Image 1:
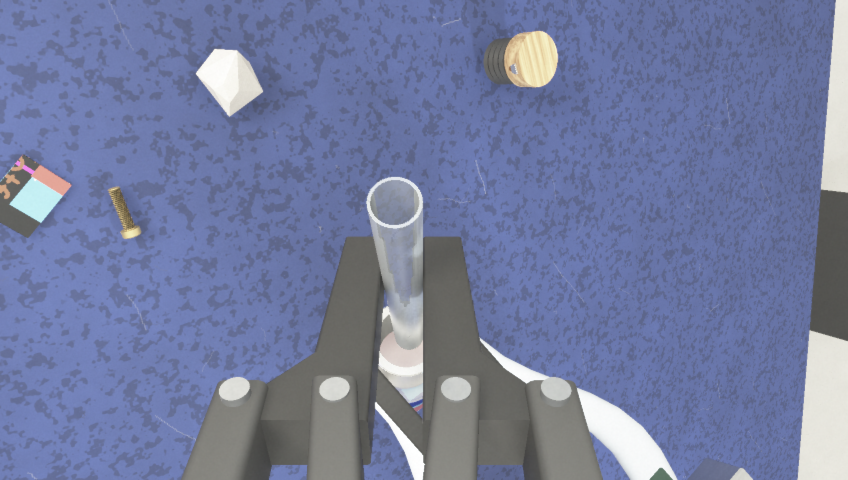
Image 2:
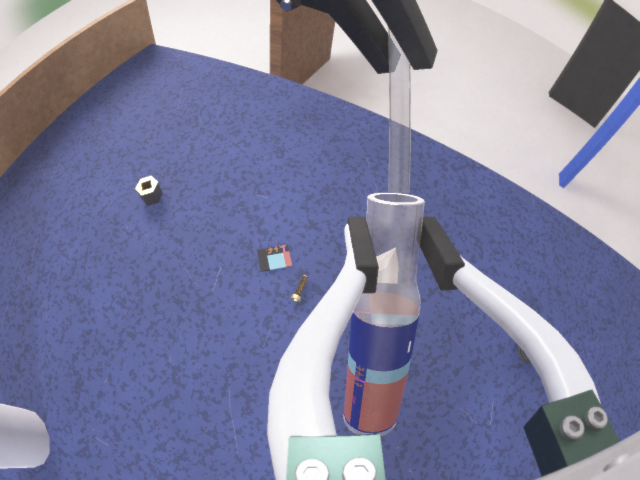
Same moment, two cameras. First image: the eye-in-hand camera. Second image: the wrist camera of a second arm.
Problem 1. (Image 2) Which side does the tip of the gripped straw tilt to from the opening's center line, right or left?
right
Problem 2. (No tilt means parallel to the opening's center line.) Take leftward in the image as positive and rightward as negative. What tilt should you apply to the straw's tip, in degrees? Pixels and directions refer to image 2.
2°
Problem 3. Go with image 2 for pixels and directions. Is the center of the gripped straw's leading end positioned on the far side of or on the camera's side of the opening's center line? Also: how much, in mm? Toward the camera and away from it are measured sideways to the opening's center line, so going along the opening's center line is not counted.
0.2 mm to the camera's side
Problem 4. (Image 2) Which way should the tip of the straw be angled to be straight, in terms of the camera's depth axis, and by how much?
Away from the camera, 2°
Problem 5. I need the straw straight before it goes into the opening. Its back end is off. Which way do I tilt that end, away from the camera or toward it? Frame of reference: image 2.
Toward the camera.
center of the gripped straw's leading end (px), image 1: [409, 335]
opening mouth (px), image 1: [406, 337]
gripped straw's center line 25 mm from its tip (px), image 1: [406, 315]
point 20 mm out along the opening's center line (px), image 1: [407, 324]
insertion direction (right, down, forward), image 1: [-0.04, 0.33, 0.94]
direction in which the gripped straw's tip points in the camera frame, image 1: [0.00, 0.35, 0.94]
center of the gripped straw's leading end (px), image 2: [398, 191]
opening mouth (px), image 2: [396, 197]
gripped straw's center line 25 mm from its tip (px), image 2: [400, 126]
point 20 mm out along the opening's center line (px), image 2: [398, 146]
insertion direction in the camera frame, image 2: [-0.01, 0.95, 0.32]
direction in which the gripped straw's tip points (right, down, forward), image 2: [0.00, 0.96, 0.27]
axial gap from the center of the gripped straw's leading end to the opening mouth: 2.6 mm
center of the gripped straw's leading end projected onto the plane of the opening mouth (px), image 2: [398, 198]
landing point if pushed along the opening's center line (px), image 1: [408, 337]
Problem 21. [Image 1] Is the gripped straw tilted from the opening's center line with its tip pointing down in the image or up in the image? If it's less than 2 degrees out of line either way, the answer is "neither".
neither
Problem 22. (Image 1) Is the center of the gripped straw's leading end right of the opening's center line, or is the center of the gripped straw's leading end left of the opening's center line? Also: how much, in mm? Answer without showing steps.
0.9 mm right
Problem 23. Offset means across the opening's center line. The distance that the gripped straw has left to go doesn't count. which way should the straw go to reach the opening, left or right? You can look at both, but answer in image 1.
left
